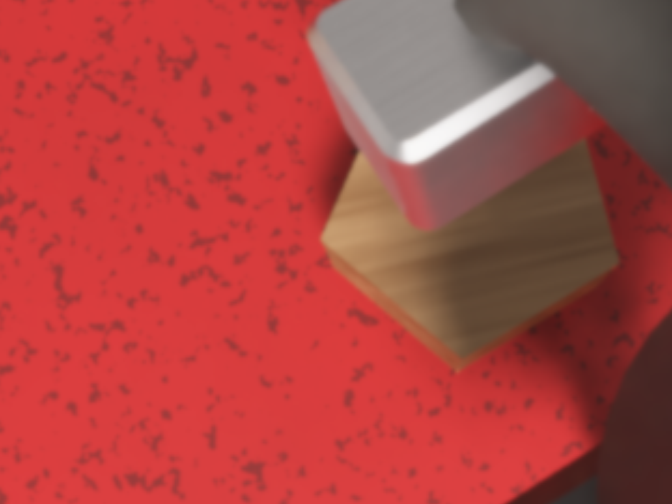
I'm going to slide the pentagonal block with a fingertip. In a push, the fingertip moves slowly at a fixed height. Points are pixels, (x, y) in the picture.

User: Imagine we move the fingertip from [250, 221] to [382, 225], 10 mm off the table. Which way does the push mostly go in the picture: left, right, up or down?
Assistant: right

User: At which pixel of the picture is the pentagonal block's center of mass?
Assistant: [470, 221]

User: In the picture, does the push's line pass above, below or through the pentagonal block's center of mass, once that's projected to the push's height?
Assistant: Through it

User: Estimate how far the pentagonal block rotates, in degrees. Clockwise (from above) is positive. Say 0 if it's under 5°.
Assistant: 0
